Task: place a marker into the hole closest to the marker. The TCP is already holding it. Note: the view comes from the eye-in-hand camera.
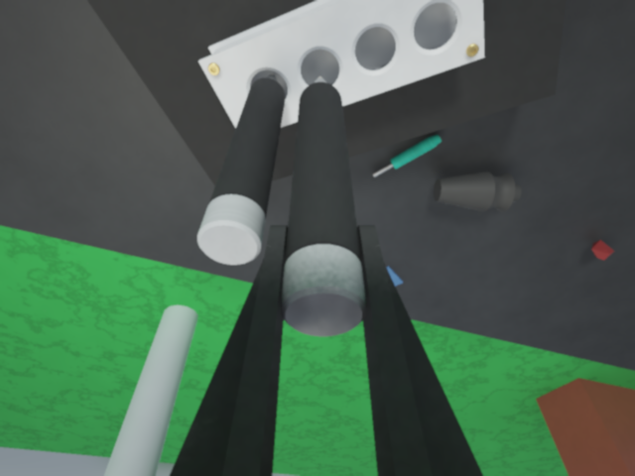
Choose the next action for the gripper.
It's lined up and straight, so push it straight in.
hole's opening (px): x=320, y=71
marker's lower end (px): x=320, y=78
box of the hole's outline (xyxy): [300, 50, 339, 91]
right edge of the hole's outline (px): x=339, y=71
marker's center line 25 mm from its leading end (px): x=320, y=100
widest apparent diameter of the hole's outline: 41 px
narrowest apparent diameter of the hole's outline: 39 px
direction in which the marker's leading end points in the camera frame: [0.00, -0.70, 0.72]
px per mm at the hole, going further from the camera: 2.1
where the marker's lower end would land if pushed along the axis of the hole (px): x=320, y=72
